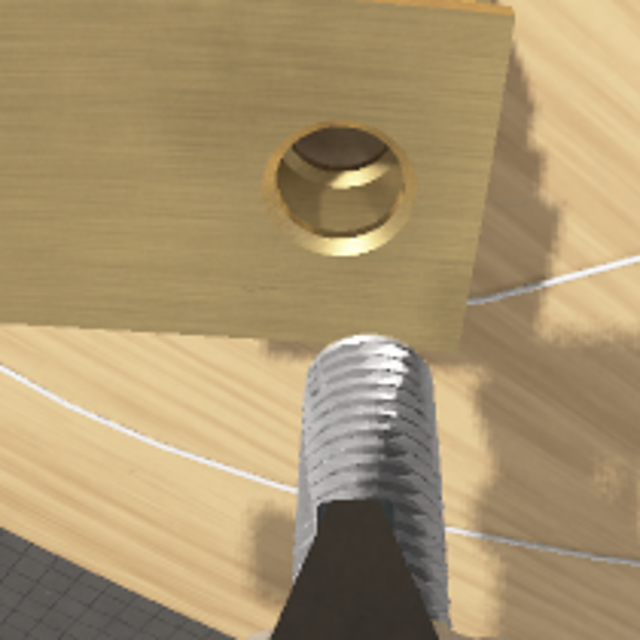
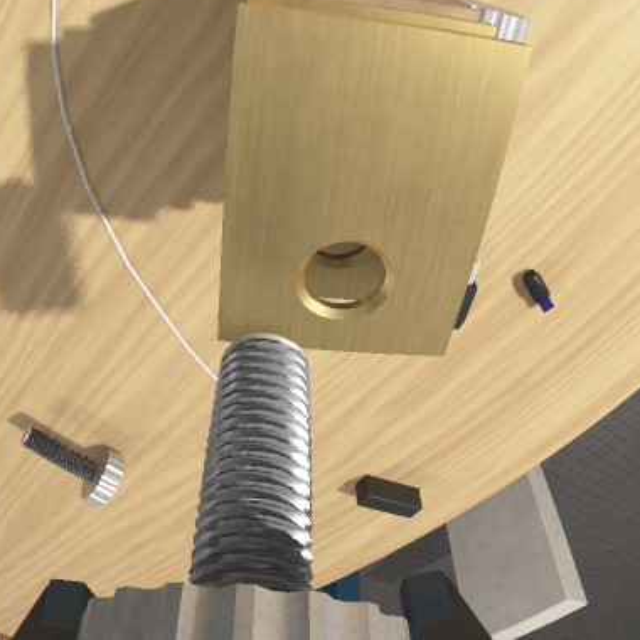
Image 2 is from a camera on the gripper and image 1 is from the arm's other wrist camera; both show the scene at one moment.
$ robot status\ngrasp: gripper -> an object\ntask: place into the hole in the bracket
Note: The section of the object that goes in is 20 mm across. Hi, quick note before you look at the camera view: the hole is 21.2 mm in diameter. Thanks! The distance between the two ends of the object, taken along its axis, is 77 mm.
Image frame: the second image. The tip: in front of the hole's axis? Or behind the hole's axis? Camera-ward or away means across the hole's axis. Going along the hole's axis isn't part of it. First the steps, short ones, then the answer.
The second image: tip at [265, 364], hole at [344, 281]
The first image: tip at [368, 382], hole at [339, 190]
Let g be the gap along the axis, d the offset away from the second image's camera, and s the offset to the right in the second image
s ≈ -19.1 mm
In the second image it looks 16.4 mm out along the axis: 0.59 g + 0.8 d + 0.09 s = 16.4
In the first image it looks 4.8 mm across the axis (right is positive): 1.0 d - 0.07 s = 4.8
Solving: g = 26.0 mm, d = 3.5 mm
So: Behind
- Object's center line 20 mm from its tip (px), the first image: [369, 474]
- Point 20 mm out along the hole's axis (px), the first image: [338, 256]
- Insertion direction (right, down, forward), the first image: [0.03, -0.65, 0.76]
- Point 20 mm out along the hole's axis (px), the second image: [350, 333]
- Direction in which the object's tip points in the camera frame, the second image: [0.00, -0.43, 0.90]
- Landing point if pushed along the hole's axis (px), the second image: [270, 294]
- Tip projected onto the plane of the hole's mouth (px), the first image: [366, 286]
